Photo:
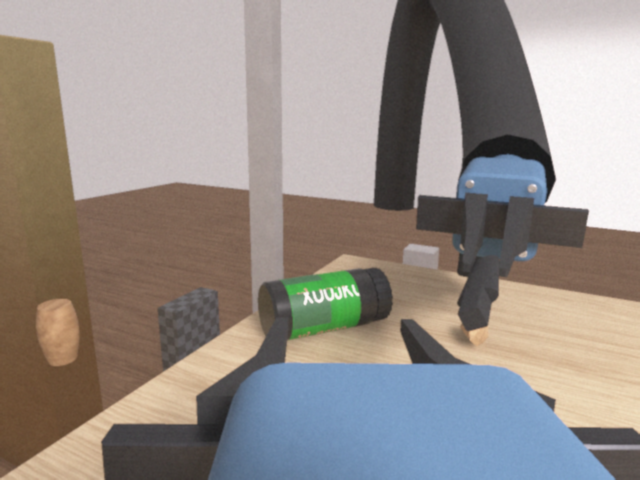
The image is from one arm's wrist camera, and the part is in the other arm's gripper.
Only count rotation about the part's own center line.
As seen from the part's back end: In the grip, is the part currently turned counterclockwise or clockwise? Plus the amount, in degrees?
29.7° clockwise
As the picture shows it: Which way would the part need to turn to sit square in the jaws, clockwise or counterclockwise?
clockwise
